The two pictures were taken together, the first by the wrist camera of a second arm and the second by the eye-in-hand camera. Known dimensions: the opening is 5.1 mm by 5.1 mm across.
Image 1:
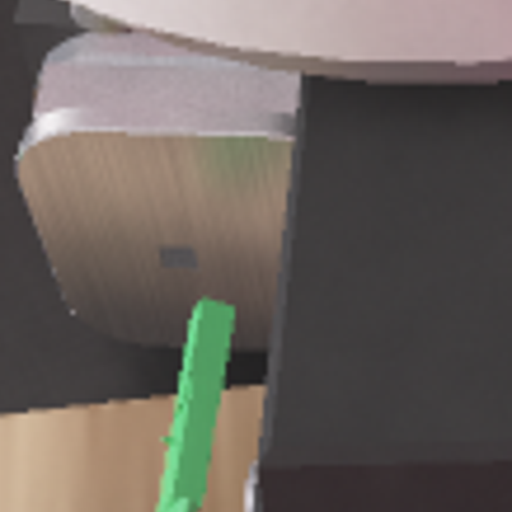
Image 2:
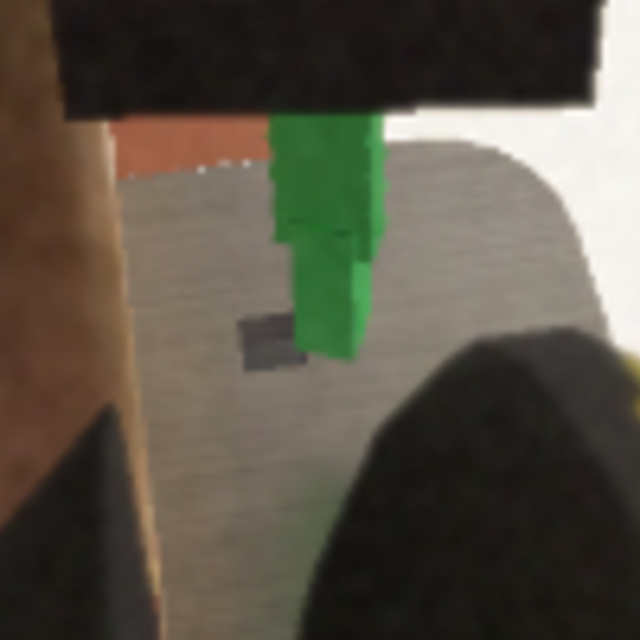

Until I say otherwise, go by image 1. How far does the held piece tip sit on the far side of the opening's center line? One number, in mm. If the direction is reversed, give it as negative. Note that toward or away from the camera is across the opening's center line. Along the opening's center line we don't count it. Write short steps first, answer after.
Image 1: tip at [213, 310], opening at [178, 257]
Image 2: tip at [333, 331], opening at [272, 341]
Let g be the gap along the axis, d the offset away from image 1's camera, and s the offset to the right in image 1
s ≈ 5.8 mm
In image 1 it looks 5.9 mm out along the axis: 0.83 g + 0.55 d - 0.01 s = 5.9
In image 2 it looks 4.6 mm across the axis (right is positive): -0.99 d - 0.16 s = 4.6
Solving: g = 10.9 mm, d = -5.6 mm
=> -5.6
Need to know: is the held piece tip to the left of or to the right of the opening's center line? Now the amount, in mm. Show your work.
Tip at [213, 310], opening at [178, 257]
Gap along the axis ≈ 10.8 mm
Pushed straight in, it lands at [225, 242]
Its miss has a component of 43.6 px to the right
Scale that way ≈ 7.47 px/mm
Offset = 43.6 / 7.47 = 5.8 mm
=> 5.8 mm right
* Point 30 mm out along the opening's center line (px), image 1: [141, 453]
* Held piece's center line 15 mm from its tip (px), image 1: [196, 410]
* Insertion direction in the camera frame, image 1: [0.08, -0.82, 0.57]
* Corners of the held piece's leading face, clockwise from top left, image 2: [312, 299], [370, 313], [354, 364], [295, 350]
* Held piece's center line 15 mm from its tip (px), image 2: [329, 207]
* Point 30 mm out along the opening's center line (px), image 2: [256, 98]
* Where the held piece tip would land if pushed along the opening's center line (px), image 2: [335, 411]
